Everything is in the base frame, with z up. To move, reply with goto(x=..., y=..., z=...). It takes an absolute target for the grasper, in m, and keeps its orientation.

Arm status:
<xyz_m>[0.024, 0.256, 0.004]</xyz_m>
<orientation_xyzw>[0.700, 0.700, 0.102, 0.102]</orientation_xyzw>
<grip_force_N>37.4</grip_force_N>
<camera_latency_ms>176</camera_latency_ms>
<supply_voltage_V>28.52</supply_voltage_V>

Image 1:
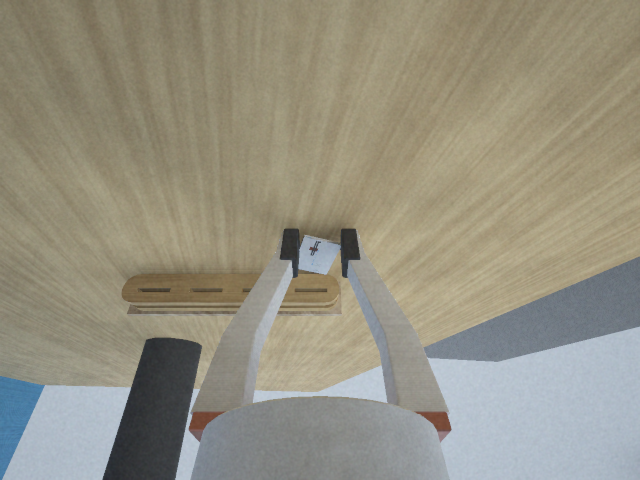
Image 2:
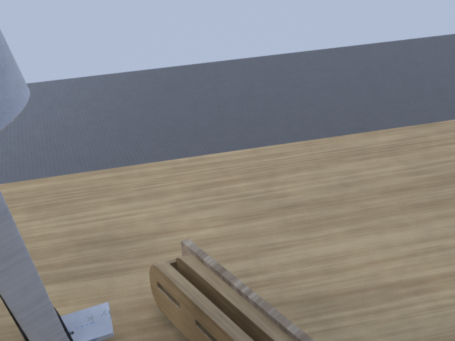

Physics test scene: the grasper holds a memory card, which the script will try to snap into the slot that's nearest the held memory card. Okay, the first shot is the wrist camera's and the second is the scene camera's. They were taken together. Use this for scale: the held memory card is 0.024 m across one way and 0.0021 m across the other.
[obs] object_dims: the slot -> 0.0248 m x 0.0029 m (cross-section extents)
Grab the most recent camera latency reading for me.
176 ms
